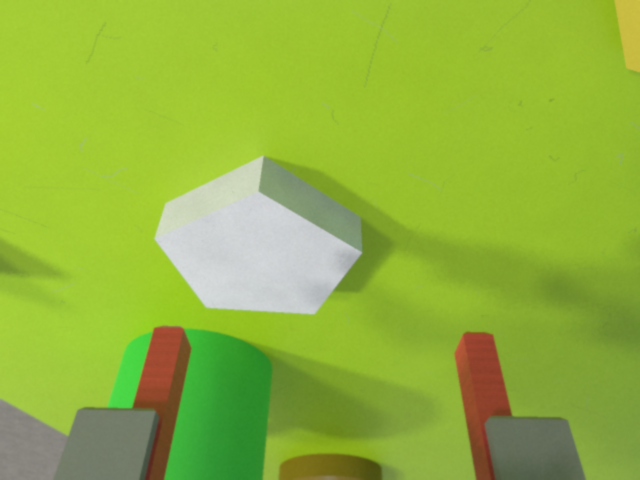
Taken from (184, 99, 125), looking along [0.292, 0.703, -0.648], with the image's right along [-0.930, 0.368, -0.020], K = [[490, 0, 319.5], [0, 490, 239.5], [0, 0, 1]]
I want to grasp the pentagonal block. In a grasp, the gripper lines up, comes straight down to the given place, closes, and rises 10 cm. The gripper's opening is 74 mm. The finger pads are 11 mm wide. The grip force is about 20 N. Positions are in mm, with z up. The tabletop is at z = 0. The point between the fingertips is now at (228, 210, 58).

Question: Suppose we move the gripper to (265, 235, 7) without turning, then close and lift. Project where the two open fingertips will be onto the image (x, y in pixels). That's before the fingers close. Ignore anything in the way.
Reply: (169, 264) and (354, 267)

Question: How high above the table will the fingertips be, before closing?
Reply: 7 mm

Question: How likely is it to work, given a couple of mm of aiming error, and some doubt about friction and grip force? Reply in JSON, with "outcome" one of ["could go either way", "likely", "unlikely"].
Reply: {"outcome": "likely"}

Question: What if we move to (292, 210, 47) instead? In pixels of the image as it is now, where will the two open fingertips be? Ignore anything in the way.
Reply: (30, 336) and (255, 341)

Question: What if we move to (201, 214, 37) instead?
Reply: (289, 260) and (543, 265)
